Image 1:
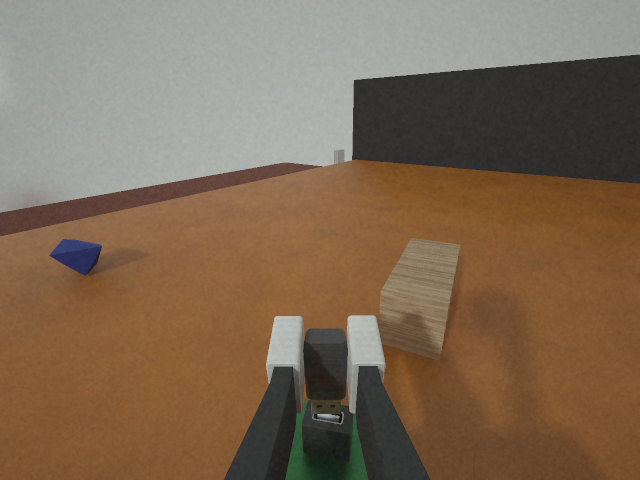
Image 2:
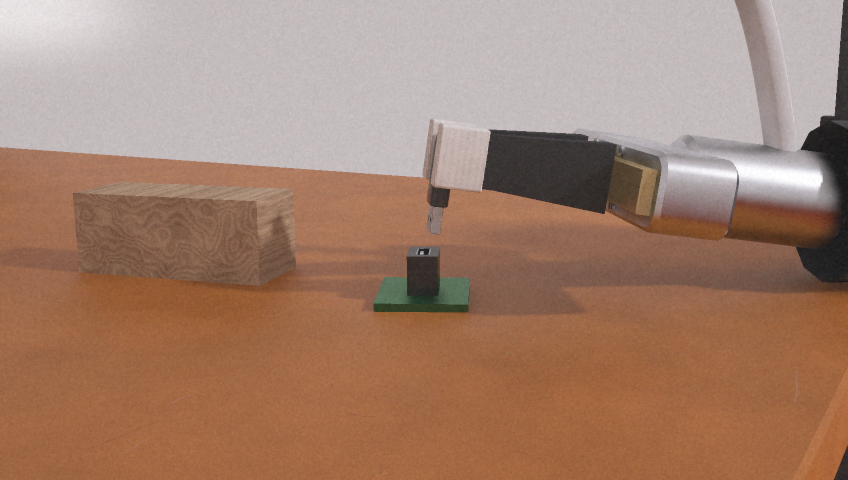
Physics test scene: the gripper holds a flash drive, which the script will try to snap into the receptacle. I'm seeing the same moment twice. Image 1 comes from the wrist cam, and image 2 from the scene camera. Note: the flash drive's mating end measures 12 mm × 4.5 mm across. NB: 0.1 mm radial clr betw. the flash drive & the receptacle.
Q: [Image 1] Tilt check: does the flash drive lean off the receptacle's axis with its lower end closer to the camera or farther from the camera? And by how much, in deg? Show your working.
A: If it were straight, the flash drive would be seen about 40° from end-on
It's seen about 31° from end-on
Its upper end leans 40 - 31 = 9° closer to the camera, so its lower end points farther from the camera
Answer: farther, 9°
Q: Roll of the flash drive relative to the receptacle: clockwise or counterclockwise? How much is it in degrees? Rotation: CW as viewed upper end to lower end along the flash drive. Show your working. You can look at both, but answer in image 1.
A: Across its lower end, its midline runs from (311, 409) to (340, 409)
Matched to the receptacle, that would run from (311, 406) to (340, 411)
So it's rolled about 11° counterclockwise
Answer: counterclockwise, 11°
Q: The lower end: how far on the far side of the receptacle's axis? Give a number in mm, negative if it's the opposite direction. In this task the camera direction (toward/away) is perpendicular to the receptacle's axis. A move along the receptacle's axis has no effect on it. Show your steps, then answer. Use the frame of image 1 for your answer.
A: Image 1: lower end at (326, 409), receptacle at (328, 415)
Image 2: lower end at (432, 231), receptacle at (423, 251)
Let g be the gap along the axis, d the offset away from image 1's camera, and s the offset to the right in image 1
s ≈ -0.8 mm
In image 1 it looks 2.4 mm out along the axis: 0.63 g + 0.78 d = 2.4
In image 2 it looks 8.6 mm out along the axis: 0.98 g - 0.03 d + 0.21 s = 8.6
Solving: g = 8.8 mm, d = -4.0 mm
Answer: -4.0
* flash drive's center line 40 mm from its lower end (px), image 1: (325, 341)
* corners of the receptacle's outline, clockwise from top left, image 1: (315, 408), (342, 413), (341, 423), (313, 418)
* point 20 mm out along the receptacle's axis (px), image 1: (327, 381)
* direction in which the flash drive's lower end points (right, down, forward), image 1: [0.02, 0.86, 0.51]
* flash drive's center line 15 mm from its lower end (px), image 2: (437, 197)
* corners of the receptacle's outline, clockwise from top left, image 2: (419, 248), (429, 248), (428, 254), (417, 254)
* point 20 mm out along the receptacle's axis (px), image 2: (423, 206)
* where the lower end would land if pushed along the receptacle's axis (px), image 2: (433, 251)
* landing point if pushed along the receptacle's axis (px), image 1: (326, 424)
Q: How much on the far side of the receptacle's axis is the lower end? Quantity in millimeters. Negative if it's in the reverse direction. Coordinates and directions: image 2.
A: -0.3
